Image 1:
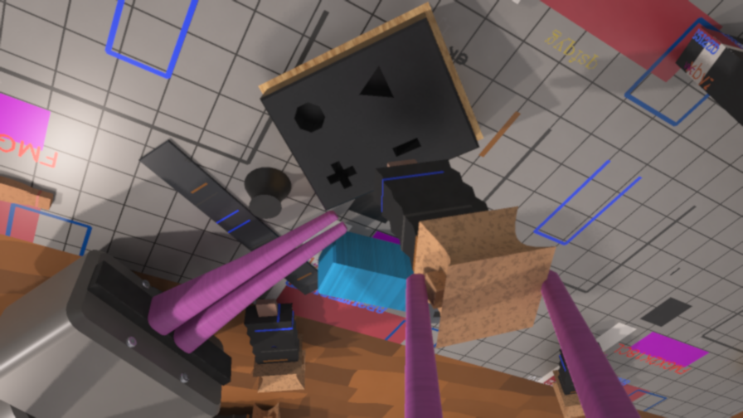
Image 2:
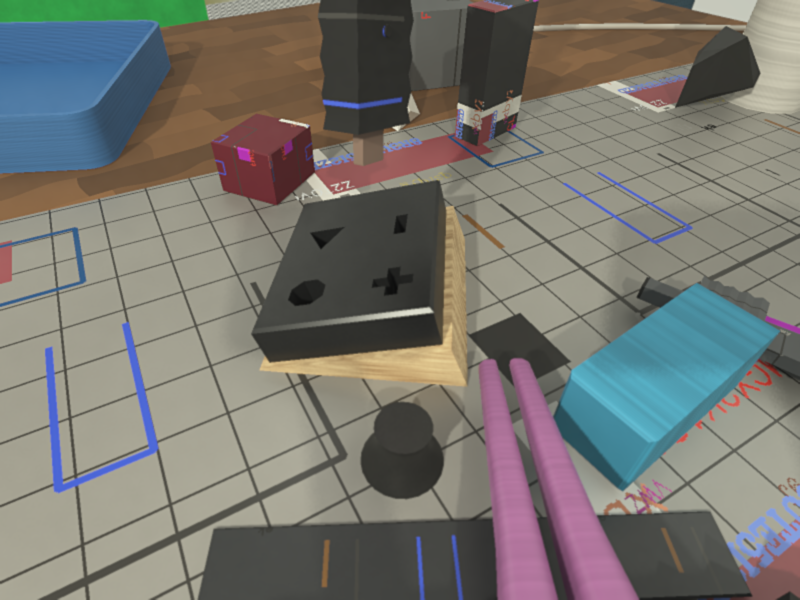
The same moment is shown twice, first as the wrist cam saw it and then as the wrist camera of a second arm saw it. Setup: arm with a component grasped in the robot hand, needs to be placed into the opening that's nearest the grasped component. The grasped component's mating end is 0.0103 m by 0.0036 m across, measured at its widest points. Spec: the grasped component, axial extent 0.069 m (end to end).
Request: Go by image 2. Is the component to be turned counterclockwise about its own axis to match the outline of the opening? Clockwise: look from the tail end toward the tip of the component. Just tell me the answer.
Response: yes
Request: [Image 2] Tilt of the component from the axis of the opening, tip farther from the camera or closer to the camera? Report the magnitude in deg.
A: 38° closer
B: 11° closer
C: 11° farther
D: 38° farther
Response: B
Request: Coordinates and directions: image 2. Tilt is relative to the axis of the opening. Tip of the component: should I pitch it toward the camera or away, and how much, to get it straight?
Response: Away, 11°
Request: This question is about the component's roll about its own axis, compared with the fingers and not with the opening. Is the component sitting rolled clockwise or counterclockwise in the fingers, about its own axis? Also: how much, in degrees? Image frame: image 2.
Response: clockwise, 5°
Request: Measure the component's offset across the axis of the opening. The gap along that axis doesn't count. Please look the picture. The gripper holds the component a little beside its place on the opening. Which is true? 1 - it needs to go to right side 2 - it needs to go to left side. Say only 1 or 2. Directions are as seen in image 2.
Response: 1
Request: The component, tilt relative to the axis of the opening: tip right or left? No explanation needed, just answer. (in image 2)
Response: left
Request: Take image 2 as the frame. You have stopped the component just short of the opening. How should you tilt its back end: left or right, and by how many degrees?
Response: Left, 17°
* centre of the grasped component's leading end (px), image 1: (400, 164)
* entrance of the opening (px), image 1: (406, 147)
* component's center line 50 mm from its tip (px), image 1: (461, 251)
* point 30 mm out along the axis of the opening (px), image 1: (407, 180)
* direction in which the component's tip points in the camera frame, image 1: [-0.29, -0.55, 0.78]
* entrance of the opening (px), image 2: (400, 223)
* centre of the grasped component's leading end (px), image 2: (368, 162)
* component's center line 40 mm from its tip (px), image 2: (368, 8)
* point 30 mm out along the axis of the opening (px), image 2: (376, 140)
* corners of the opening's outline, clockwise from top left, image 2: (396, 215), (407, 213), (405, 232), (393, 234)
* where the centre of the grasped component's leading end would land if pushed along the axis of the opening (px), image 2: (389, 227)
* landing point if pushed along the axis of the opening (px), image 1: (400, 139)
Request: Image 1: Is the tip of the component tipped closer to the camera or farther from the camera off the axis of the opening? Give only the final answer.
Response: closer
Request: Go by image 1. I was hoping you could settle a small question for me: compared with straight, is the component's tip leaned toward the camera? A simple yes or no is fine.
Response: Yes
